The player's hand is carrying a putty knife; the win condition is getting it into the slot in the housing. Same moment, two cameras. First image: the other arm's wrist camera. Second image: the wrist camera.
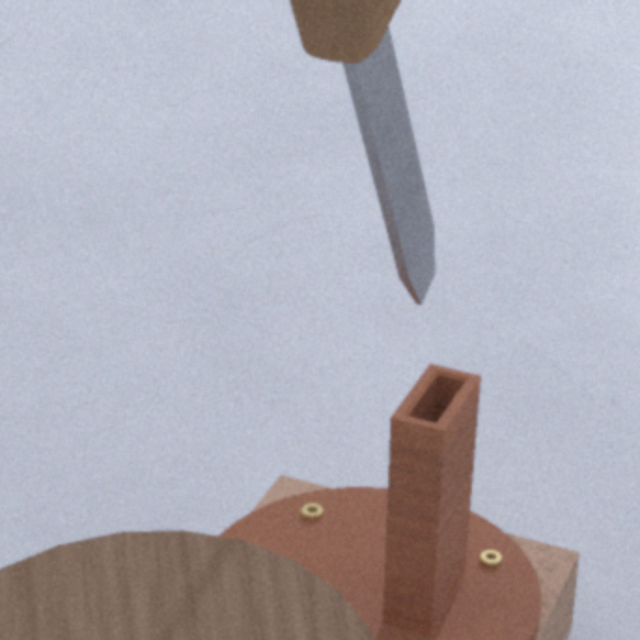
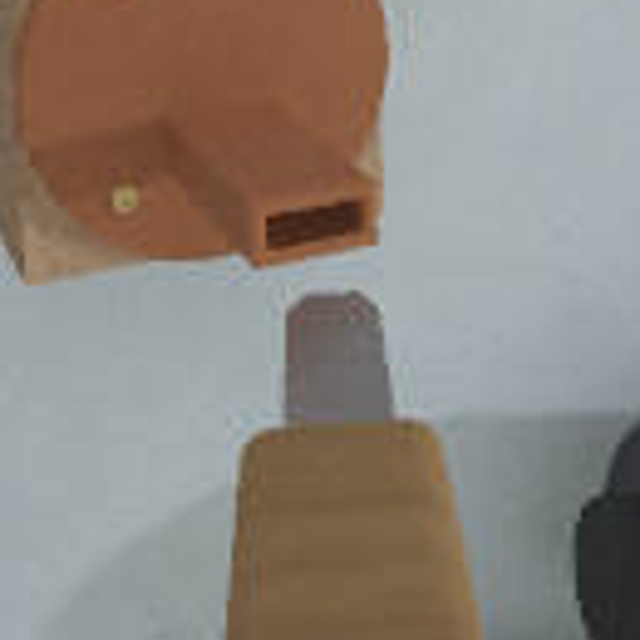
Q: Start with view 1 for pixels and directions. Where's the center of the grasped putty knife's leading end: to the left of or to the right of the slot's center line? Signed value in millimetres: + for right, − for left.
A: -2.8
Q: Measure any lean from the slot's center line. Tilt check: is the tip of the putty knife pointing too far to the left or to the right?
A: right
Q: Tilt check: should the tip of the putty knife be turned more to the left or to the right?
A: left
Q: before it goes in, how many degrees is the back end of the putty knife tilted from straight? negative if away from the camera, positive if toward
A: +18°
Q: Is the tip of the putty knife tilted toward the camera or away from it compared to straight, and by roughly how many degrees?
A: Away from the camera, 18°
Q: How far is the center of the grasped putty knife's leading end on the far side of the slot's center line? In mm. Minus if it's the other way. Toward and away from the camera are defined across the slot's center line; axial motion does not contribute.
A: -6.8
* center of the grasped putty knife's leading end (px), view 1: x=426, y=289
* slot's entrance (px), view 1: x=436, y=396
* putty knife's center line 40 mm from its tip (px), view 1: x=374, y=78
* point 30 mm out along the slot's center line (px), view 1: x=446, y=231
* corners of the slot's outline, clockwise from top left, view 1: x=437, y=371, x=465, y=378, x=436, y=421, x=407, y=414
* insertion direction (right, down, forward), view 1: [-0.09, 0.75, 0.65]
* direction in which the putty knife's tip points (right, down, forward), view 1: [0.12, 0.51, 0.85]
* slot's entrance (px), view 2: x=316, y=225
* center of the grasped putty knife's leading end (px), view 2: x=331, y=296
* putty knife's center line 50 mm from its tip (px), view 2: x=342, y=473
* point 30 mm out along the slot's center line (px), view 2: x=404, y=308
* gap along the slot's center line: 23.4 mm
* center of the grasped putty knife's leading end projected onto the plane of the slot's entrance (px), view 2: x=269, y=232
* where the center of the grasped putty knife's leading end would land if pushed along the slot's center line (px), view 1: x=419, y=416
